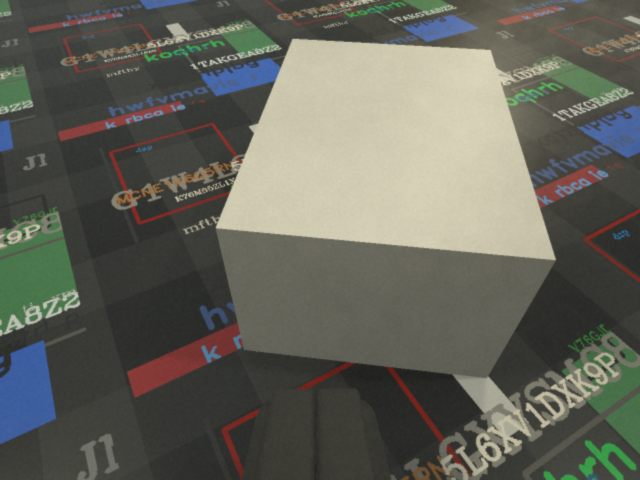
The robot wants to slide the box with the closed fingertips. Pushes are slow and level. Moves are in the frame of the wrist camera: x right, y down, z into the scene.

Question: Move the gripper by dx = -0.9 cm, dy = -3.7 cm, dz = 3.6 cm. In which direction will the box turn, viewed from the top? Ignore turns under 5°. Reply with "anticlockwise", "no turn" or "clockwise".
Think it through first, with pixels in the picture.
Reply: The push goes from [316, 442] to [286, 261].
In the picture, it goes mostly up.
The center of mass is at [377, 187]. Projected to the push's height, it's at [378, 182].
The push's line passes left of the center of mass.
Pushing up, left of the center of mass, turns it clockwise.
Answer: clockwise

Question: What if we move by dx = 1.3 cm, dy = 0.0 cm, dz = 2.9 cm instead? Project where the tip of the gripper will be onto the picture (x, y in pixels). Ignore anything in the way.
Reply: [365, 395]

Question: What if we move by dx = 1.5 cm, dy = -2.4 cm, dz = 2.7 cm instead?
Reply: [371, 311]

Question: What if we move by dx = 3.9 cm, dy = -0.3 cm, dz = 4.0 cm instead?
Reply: [444, 374]

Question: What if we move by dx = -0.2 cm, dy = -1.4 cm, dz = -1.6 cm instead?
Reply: [305, 407]

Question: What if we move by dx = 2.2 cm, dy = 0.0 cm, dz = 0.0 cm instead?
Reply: [419, 442]
